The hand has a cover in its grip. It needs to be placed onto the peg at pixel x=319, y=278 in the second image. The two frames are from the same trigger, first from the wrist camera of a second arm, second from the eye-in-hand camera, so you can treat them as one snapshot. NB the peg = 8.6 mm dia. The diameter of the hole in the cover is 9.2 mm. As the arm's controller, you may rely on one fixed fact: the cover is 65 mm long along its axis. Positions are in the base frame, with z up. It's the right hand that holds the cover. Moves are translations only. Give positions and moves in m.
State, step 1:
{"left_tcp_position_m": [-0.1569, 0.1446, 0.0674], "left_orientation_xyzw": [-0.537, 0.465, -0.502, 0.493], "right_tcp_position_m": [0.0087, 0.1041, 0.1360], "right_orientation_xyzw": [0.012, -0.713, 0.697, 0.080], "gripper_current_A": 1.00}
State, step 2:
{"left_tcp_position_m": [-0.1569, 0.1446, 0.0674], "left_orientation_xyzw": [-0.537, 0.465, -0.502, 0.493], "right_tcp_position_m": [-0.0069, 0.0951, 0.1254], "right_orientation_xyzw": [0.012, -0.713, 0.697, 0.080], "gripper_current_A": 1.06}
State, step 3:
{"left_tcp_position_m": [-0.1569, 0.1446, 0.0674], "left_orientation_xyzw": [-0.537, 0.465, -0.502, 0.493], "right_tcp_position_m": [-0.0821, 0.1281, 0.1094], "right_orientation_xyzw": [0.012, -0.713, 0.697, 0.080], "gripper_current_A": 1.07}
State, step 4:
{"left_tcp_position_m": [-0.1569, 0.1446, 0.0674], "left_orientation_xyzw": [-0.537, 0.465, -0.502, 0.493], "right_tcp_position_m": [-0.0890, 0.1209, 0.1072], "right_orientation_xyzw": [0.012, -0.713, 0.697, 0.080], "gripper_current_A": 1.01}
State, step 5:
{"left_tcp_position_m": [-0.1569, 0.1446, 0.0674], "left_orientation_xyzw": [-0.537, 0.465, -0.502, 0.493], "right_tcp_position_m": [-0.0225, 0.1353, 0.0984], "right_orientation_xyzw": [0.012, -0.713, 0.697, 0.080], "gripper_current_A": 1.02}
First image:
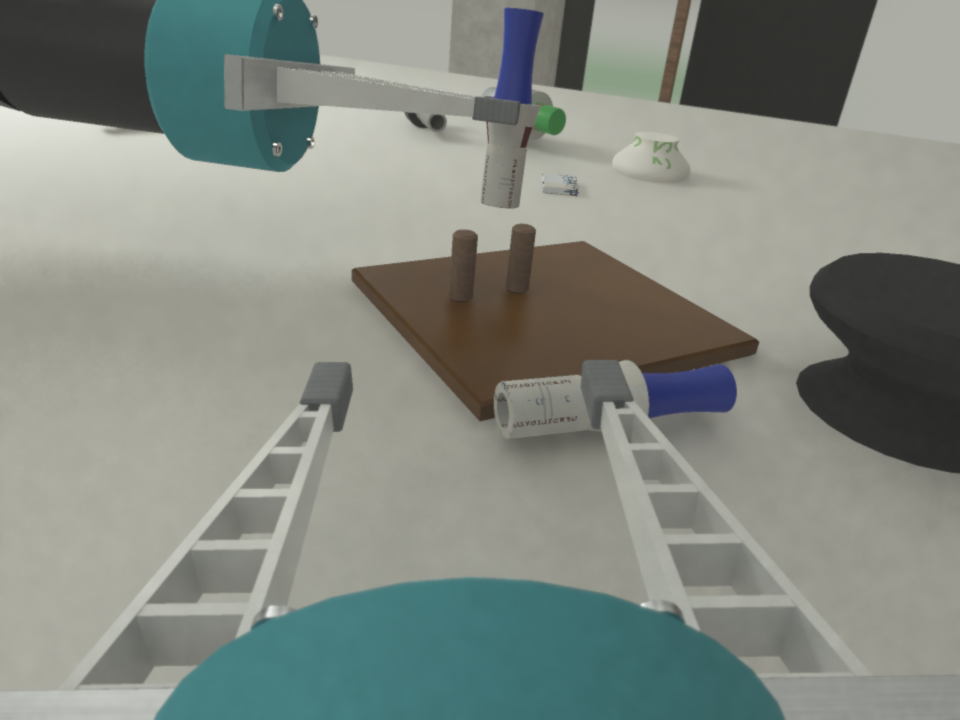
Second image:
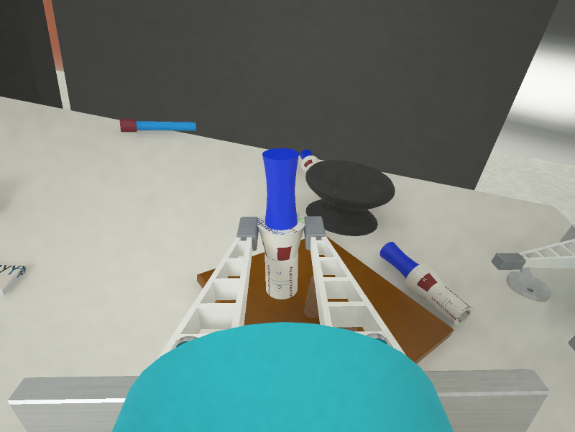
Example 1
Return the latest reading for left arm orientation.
[-0.537, 0.465, -0.502, 0.493]
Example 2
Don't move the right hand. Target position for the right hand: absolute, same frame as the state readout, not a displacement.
[-0.0225, 0.1353, 0.0984]
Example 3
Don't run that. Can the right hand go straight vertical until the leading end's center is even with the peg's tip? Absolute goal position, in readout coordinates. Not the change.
[-0.0225, 0.1353, 0.0973]
